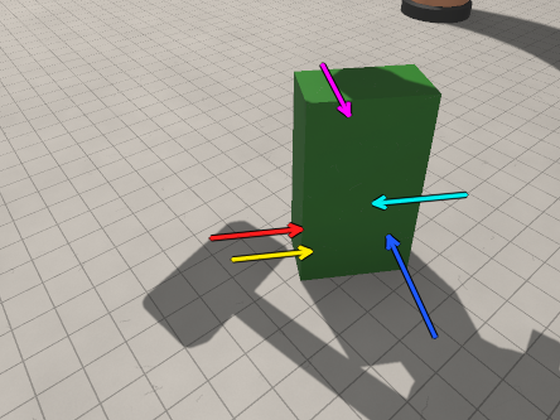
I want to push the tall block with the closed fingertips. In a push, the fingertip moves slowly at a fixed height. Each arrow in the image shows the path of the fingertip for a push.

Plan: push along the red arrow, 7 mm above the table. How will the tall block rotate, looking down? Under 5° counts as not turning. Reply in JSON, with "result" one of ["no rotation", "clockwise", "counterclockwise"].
{"result": "clockwise"}

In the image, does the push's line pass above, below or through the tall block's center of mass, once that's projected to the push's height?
Above it

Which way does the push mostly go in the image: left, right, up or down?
right

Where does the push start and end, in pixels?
From (211, 238) to (300, 229)
